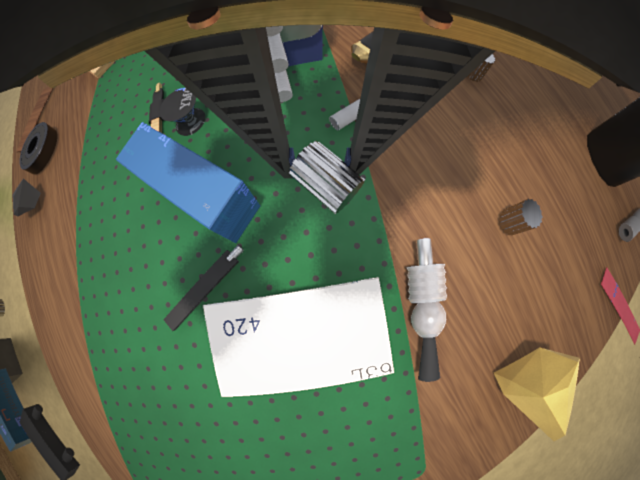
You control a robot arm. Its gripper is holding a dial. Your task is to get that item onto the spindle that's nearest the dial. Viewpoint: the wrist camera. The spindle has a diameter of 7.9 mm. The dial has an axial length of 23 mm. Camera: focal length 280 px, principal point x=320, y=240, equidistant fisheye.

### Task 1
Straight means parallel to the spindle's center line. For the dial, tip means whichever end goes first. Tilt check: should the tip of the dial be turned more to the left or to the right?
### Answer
right

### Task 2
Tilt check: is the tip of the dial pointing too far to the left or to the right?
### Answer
left

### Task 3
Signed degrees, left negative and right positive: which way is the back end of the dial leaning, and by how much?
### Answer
+33°

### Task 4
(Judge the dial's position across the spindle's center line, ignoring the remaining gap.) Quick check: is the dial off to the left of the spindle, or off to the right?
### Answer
It's off to the right.

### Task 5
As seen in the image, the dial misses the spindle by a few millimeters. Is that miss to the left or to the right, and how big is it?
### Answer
To the right, 1.9 mm

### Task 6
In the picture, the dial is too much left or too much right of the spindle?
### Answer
Too much right
